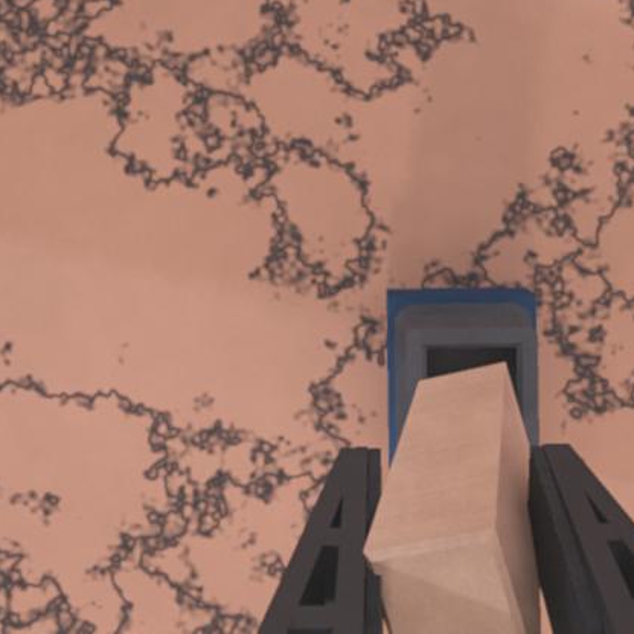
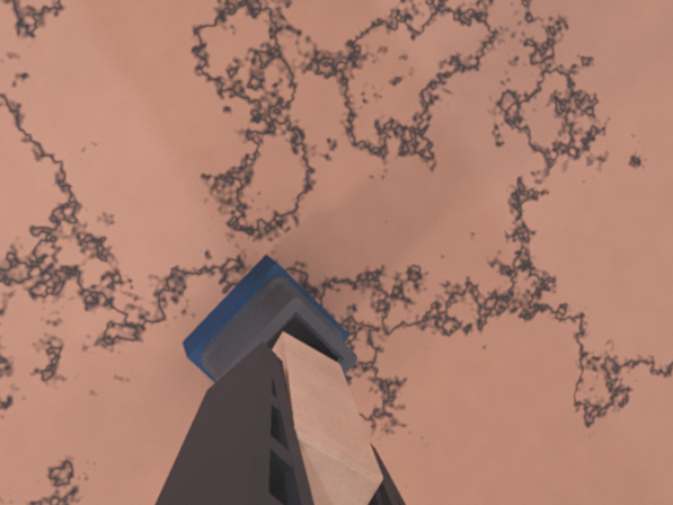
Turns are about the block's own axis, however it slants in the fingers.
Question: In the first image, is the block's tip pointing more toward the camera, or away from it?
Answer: away

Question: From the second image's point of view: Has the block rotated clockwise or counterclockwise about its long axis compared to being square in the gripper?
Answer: counterclockwise

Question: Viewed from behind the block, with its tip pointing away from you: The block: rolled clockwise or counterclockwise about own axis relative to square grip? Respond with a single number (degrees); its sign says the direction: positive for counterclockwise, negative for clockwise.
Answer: 16
